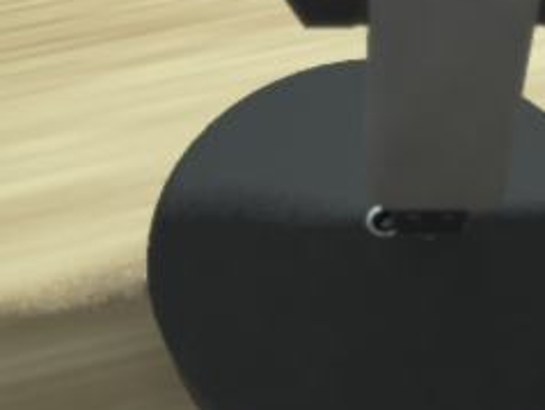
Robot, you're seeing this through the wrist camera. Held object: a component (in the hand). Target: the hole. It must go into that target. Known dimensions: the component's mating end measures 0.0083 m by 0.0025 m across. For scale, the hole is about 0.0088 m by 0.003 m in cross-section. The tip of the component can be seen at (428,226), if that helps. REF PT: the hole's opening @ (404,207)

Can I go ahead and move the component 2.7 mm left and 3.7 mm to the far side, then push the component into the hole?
Not yet. Swing the component's top 3° left and 6° to the near side, pivoting on its lower end. Twist it 37° counterclockwise, as seen from its top. Then make that move, and guide it straight in.
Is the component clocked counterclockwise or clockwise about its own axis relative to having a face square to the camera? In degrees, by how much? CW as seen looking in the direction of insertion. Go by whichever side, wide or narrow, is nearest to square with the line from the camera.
counterclockwise, 9°
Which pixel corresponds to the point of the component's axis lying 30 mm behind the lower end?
(450,12)
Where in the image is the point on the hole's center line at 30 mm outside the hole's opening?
(402,20)
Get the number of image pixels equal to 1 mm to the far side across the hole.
7.3
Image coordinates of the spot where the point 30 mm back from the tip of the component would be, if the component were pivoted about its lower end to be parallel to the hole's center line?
(433,35)
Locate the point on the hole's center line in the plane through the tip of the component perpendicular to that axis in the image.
(403,198)
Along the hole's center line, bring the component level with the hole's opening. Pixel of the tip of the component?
(427,235)
